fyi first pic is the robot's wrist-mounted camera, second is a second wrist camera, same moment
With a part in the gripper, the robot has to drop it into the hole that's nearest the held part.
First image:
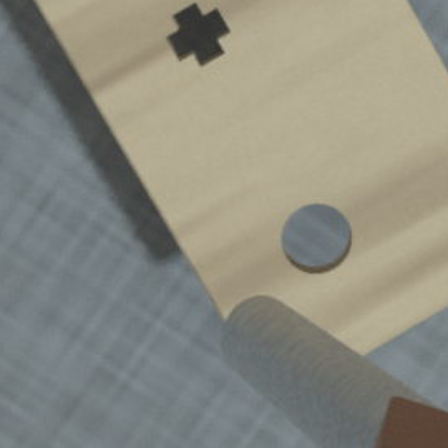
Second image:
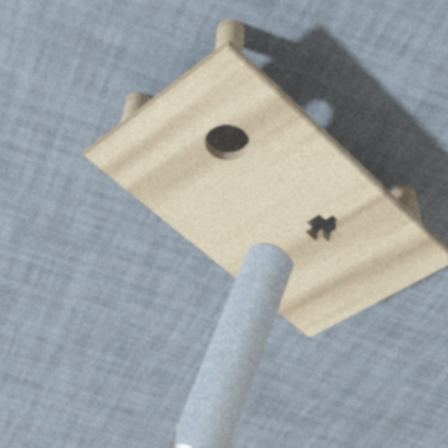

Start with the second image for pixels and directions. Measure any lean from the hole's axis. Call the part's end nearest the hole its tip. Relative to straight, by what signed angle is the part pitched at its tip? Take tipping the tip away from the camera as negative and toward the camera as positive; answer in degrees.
+12°
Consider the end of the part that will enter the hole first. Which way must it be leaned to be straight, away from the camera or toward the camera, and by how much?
Away from the camera, 12°
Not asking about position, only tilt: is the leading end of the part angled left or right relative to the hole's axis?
right
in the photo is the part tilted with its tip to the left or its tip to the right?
right
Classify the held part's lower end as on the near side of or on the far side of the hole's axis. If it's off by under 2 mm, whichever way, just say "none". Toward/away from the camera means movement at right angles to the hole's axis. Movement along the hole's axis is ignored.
none
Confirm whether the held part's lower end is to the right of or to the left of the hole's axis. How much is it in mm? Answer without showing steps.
7.7 mm right
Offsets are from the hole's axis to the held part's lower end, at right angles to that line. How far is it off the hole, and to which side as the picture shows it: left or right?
7.7 mm to the right
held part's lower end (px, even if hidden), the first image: (255, 334)
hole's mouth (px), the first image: (316, 238)
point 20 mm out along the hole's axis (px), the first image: (333, 315)
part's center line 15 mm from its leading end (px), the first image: (325, 389)
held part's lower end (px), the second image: (271, 254)
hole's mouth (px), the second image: (227, 142)
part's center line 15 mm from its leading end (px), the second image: (238, 343)
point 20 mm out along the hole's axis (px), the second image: (221, 222)
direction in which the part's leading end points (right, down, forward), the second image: [0.38, -0.68, 0.63]
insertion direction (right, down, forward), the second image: [0.09, -0.56, 0.83]
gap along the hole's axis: 26.8 mm
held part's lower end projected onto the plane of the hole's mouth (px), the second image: (271, 142)
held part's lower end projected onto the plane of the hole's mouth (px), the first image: (248, 227)
